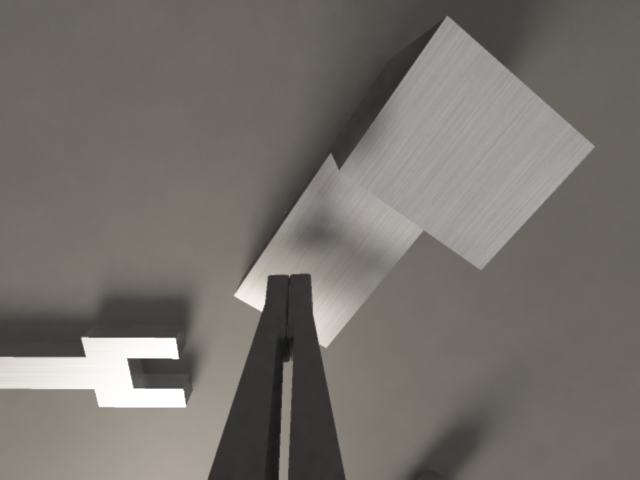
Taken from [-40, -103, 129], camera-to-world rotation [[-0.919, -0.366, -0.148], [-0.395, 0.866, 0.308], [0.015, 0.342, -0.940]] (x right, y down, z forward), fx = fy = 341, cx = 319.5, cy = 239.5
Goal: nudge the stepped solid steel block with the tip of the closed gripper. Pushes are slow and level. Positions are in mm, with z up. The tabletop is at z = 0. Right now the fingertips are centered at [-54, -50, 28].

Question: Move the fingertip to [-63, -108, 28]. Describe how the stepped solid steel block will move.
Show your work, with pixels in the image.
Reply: The push goes from [291, 288] to [398, 131].
In the image, it goes mostly up.
The center of mass is at [387, 189]. Projected to the push's height, it's at [391, 194].
The push's line passes left of the center of mass.
Pushing up, left of the center of mass, turns it clockwise.
Answer: It slides, and turns clockwise by about 20° (seen from above).

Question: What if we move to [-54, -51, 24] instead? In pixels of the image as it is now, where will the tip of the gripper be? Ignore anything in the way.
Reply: [292, 281]
